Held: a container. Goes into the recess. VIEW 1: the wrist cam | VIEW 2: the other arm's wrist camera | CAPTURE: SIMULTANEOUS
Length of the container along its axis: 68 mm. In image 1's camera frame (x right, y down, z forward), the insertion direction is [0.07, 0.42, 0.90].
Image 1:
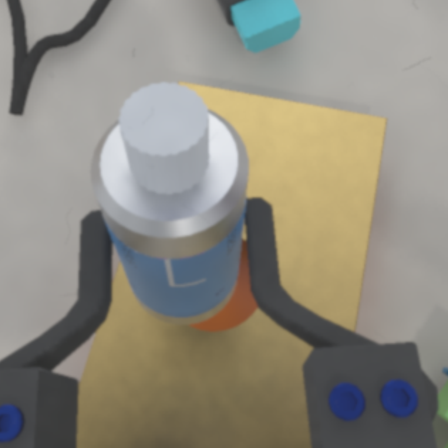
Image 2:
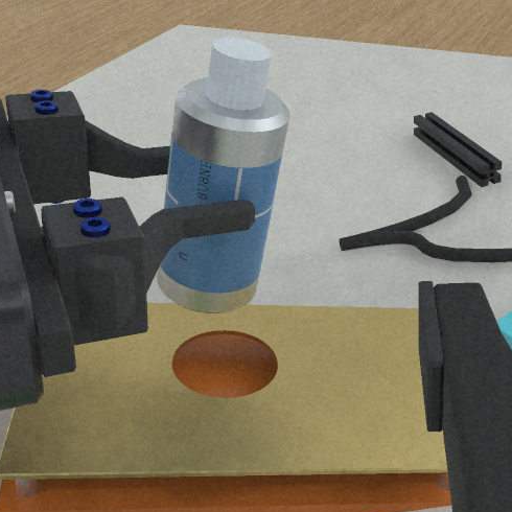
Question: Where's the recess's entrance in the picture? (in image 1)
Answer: [214, 279]
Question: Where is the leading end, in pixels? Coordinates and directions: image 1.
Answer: [184, 273]
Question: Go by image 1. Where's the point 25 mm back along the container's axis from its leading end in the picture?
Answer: [178, 234]
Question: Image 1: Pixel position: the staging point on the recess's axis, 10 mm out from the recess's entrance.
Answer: [211, 269]
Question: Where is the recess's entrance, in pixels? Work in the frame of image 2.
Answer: [225, 362]
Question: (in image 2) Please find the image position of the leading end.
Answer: [206, 287]
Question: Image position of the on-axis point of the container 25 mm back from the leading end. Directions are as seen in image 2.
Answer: [218, 210]
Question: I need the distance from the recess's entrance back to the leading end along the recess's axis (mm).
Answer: 22.6
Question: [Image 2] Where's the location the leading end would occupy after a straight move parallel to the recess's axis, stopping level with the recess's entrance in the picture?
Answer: [204, 351]
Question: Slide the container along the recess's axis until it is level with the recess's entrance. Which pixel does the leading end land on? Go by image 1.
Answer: [192, 294]
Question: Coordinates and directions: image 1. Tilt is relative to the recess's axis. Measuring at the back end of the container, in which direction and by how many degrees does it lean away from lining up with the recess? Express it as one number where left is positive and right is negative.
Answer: -4°
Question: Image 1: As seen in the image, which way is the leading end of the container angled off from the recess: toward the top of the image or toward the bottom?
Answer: bottom
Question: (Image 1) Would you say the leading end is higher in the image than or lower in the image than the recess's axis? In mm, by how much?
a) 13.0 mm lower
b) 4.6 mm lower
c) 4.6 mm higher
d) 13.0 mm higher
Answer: b
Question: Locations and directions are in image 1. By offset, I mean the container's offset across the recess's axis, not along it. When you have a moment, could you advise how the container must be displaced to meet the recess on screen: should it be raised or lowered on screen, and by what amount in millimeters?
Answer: Raised, 4.6 mm
